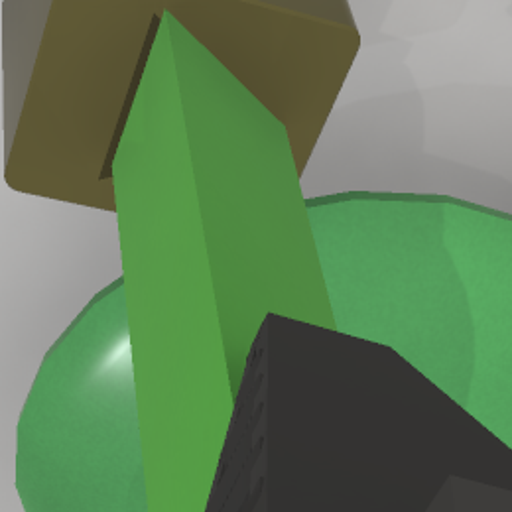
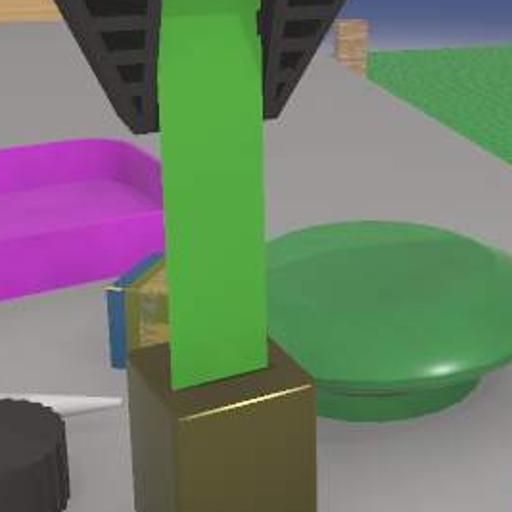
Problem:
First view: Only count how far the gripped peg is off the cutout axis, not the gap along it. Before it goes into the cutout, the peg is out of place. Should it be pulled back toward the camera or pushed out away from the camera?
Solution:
Pushed out
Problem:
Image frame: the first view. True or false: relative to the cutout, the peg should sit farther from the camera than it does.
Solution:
True
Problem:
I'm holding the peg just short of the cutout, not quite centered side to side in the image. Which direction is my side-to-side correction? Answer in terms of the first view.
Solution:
Leftward.
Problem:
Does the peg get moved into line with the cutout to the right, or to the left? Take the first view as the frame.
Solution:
left
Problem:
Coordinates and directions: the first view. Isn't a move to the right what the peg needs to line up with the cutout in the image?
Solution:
No
